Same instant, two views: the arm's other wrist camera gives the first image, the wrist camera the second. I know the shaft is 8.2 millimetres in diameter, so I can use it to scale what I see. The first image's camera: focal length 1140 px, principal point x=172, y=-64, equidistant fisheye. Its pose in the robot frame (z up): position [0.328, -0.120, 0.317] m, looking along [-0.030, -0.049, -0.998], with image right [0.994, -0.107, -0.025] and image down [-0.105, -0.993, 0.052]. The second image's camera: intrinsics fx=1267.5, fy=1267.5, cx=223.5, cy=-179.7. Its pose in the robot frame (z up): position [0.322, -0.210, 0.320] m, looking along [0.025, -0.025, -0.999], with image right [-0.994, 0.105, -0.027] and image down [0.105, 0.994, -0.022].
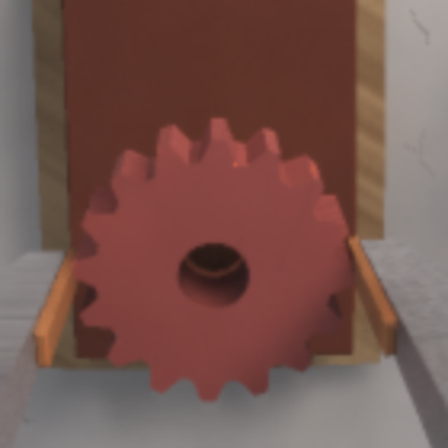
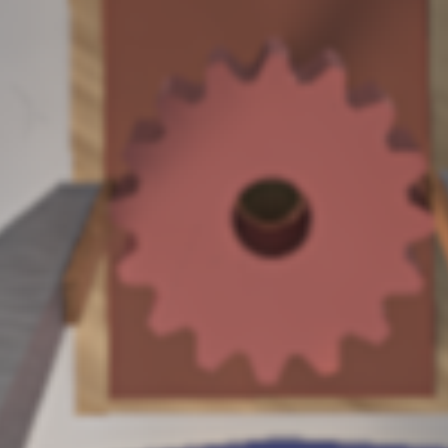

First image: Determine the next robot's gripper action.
It's lined up and straight, so push it straight on.
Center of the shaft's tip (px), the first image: x=214, y=243
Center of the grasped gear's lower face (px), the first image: x=213, y=245
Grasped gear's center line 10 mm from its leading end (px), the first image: x=213, y=270
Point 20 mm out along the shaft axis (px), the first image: x=215, y=295
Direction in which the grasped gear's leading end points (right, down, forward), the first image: [0.03, -0.05, 1.00]
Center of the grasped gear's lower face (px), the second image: x=270, y=188
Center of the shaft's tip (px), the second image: x=269, y=189
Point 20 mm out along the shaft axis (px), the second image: x=270, y=241
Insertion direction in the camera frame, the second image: [0.03, 0.02, 1.00]
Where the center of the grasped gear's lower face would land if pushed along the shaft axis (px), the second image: x=270, y=187
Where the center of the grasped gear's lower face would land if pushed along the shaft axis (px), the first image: x=213, y=245

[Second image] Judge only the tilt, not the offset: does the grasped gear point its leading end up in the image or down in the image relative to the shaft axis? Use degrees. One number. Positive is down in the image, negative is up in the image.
0

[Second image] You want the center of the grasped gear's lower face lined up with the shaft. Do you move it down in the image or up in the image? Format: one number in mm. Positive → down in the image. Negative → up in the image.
0
